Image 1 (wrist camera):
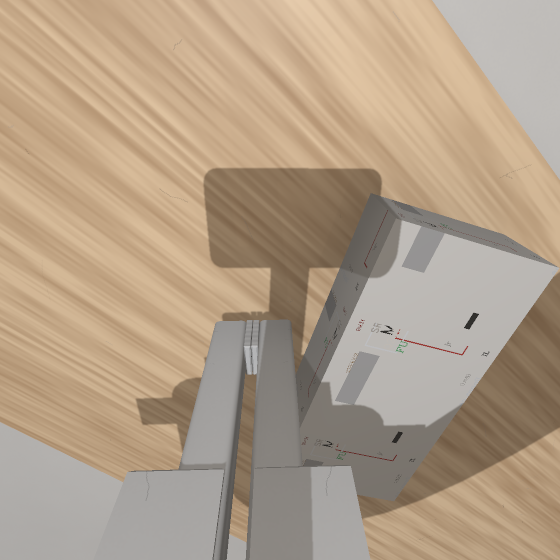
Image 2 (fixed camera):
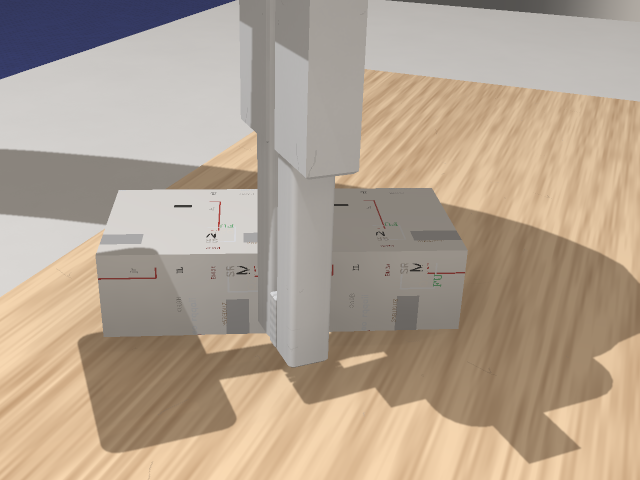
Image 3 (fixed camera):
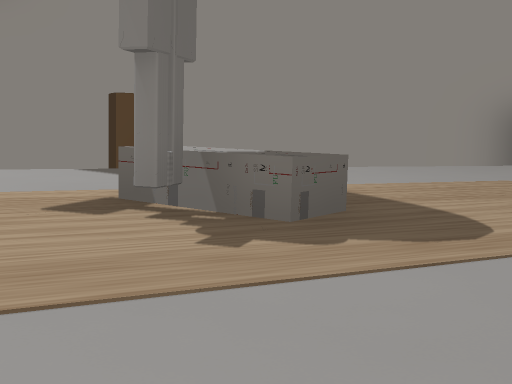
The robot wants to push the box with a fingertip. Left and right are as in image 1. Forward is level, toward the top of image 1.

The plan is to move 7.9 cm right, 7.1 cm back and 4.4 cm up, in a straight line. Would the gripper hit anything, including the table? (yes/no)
yes

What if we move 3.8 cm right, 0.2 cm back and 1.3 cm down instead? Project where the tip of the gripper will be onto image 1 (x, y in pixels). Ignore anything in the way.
(344, 318)

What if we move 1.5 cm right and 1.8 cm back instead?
(291, 367)
